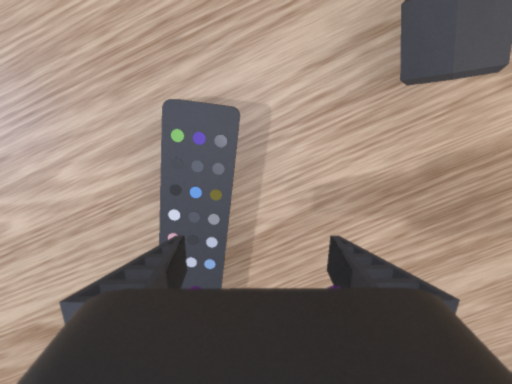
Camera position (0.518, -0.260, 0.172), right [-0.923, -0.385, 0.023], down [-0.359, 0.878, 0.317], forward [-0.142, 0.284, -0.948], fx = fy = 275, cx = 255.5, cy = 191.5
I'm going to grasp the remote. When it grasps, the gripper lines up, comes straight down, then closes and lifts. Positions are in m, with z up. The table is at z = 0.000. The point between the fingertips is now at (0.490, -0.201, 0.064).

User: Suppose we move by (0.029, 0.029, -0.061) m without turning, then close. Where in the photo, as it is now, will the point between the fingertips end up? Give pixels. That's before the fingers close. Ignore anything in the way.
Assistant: (199, 226)

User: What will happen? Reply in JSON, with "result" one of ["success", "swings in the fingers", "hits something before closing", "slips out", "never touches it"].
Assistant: {"result": "success"}

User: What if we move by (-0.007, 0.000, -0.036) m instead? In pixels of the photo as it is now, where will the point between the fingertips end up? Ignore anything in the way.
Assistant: (267, 224)

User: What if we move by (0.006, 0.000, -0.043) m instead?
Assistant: (245, 211)
